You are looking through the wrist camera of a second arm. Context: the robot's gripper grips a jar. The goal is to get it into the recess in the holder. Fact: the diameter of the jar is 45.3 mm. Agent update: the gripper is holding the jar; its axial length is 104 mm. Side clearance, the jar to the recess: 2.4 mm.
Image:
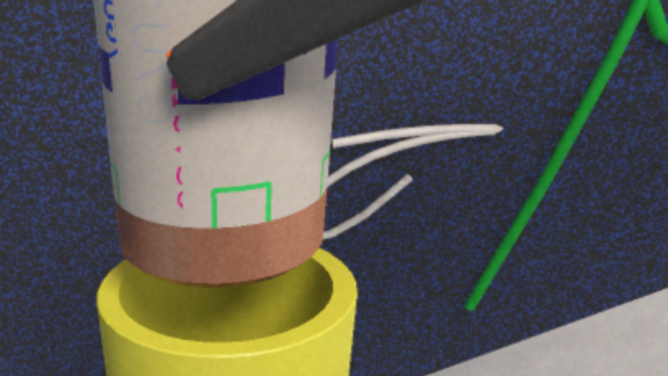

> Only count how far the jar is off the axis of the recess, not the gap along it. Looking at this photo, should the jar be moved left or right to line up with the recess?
It should be moved right.
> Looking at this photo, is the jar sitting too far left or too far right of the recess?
It's sitting too far left.
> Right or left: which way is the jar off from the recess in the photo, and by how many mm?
Left, 0.8 mm
